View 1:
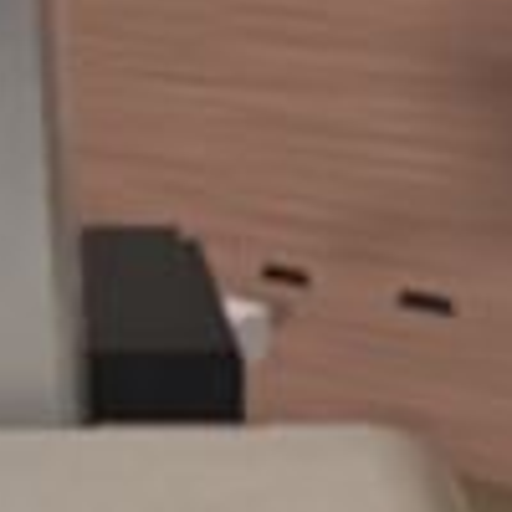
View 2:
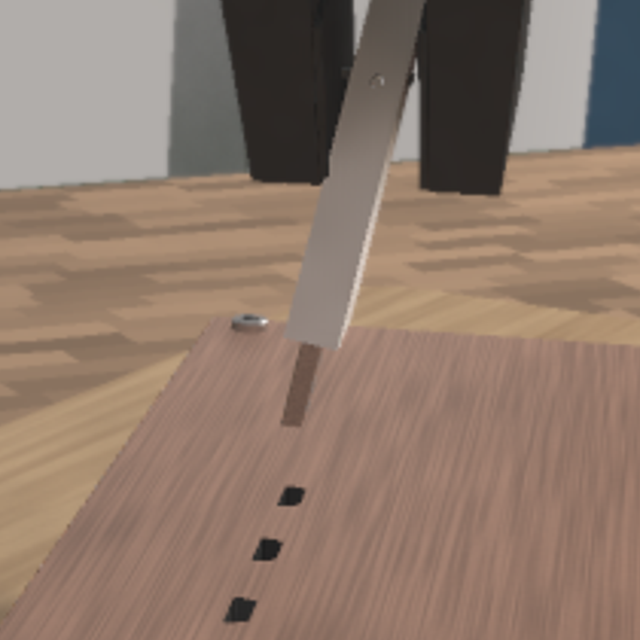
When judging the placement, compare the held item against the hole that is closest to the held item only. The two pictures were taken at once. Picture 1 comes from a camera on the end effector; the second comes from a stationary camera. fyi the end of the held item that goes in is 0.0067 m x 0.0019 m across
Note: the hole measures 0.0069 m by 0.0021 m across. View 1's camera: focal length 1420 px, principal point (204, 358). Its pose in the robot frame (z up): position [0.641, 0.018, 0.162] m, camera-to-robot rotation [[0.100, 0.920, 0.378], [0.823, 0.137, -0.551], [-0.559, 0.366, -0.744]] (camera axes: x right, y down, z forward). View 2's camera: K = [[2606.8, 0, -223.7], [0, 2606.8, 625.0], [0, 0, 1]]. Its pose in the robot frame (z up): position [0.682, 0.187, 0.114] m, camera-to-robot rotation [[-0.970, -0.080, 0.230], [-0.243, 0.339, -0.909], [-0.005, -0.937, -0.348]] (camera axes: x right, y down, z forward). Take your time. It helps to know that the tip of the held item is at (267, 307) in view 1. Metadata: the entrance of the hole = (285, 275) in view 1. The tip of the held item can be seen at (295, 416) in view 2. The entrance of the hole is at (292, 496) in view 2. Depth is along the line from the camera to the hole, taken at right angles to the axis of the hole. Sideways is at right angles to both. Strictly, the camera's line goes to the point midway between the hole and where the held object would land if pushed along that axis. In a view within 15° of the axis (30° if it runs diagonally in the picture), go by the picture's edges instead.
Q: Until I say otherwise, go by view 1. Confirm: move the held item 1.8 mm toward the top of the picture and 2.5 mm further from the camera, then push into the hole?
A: Not yet. Tilt the held item's back end 6° toward the bottom of the picture and 9° further from the camera, pivoting on its tip. Then make that move, and guide it straight in.
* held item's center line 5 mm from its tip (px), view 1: (244, 316)
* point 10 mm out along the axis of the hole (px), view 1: (236, 306)
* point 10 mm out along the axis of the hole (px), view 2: (298, 397)
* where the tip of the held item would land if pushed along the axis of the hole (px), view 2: (289, 505)
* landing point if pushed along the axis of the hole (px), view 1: (309, 279)
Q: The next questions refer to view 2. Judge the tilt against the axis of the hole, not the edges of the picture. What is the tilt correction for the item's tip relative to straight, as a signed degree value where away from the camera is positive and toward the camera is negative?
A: -5°
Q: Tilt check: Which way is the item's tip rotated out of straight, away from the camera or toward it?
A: The tip is rotated 5° away from the camera.
